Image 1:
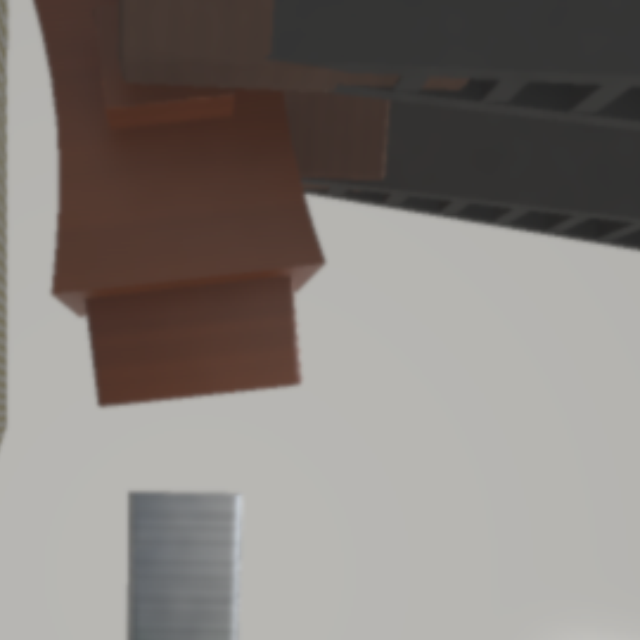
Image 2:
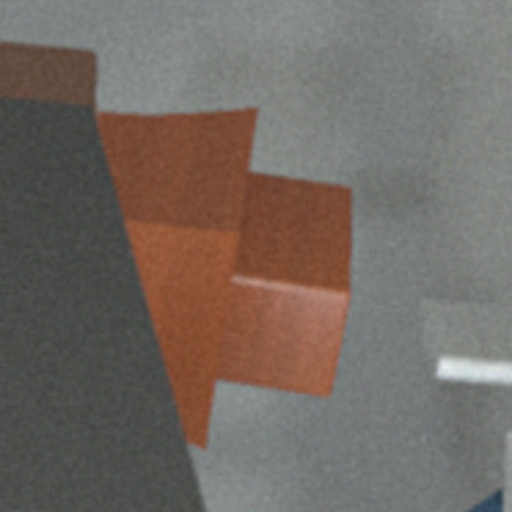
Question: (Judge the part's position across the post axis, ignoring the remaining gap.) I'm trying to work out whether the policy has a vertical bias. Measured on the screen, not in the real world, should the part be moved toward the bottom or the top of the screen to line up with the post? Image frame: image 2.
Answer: Bottom
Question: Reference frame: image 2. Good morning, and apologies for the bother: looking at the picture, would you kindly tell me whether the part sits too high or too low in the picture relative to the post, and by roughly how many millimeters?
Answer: Too high, by 4.8 mm
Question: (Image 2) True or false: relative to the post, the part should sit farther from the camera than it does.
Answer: True
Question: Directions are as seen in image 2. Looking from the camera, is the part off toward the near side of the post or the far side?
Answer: Near side
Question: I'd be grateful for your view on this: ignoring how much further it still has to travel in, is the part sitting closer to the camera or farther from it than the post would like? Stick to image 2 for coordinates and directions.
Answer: closer
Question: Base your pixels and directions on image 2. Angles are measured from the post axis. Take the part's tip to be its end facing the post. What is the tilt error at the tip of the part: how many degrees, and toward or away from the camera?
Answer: 6° toward the camera
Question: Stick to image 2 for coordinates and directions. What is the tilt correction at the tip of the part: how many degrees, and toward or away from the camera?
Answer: 6° away from the camera
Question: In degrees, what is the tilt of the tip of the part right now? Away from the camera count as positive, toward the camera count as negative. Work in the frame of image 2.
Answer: -6°
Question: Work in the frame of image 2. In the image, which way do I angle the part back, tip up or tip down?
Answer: Tip up
